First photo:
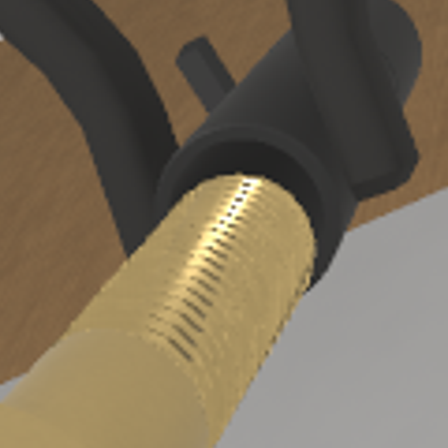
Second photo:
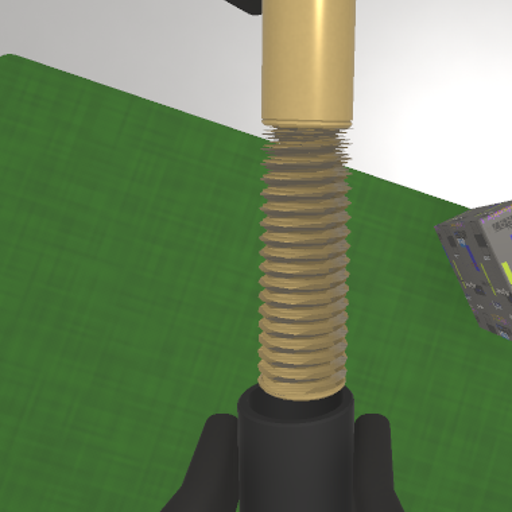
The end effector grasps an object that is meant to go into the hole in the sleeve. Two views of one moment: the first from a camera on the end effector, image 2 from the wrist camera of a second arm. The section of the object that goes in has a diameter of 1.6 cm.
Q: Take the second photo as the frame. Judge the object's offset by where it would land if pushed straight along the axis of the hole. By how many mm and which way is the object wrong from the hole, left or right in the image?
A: 1 mm right

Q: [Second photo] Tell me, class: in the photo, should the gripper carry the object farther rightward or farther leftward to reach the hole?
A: It should carry it farther leftward.

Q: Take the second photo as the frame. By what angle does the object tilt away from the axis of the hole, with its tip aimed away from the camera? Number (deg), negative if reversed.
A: +1

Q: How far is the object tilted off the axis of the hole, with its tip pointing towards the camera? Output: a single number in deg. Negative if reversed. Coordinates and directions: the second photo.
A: -1

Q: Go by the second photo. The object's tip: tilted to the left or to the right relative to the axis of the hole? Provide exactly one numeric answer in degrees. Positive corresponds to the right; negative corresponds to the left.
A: -1

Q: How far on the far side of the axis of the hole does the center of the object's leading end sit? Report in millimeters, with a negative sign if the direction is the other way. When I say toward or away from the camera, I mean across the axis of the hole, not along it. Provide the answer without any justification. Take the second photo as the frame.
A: +2

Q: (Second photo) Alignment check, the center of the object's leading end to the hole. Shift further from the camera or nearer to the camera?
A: Nearer

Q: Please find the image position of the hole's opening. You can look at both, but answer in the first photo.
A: (246, 217)

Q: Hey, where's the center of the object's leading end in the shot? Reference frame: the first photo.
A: (243, 244)

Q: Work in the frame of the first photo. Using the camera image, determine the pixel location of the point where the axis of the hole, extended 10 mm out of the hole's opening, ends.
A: (226, 246)

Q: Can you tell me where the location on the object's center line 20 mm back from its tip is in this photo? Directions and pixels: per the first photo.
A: (196, 309)

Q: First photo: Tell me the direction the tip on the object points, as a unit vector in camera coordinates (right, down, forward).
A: [0.28, -0.09, 0.96]

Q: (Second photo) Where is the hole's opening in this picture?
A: (296, 397)

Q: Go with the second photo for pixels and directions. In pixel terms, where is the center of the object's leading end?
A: (302, 382)

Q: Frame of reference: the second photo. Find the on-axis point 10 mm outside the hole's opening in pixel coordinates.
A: (295, 341)

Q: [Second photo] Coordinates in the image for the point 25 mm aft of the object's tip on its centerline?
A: (305, 245)

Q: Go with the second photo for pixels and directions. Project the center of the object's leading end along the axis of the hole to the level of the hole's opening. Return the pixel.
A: (302, 391)

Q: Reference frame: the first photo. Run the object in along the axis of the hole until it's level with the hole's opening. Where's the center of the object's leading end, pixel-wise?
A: (247, 239)

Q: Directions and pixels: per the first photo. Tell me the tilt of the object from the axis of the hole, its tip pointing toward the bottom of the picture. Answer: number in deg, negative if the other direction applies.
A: 0

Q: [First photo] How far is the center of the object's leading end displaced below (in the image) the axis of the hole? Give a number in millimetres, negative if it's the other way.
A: +2

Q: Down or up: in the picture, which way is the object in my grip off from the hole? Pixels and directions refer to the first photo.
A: down
